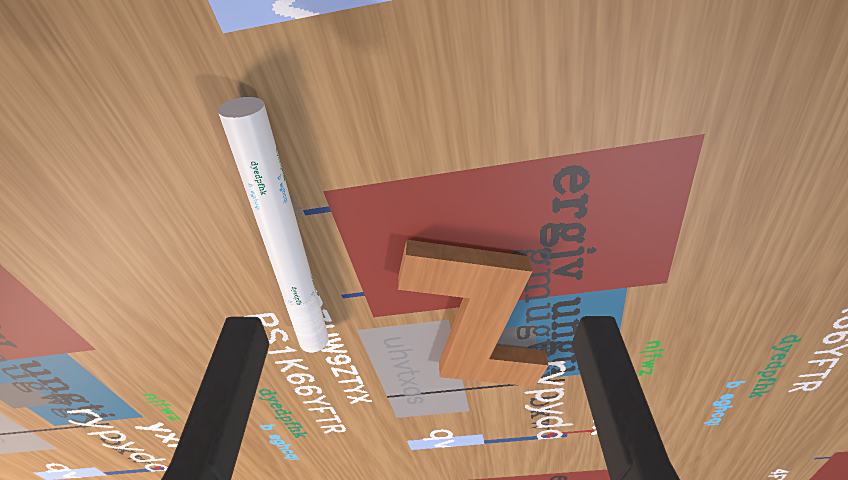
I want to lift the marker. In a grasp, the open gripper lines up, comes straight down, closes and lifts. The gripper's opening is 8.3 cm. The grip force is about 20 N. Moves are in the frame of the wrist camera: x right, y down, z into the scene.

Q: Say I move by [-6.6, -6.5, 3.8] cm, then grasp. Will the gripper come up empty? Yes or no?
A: Yes

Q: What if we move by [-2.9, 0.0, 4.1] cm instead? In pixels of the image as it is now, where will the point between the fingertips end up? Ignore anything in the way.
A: [340, 308]

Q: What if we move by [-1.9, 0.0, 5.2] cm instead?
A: [371, 304]
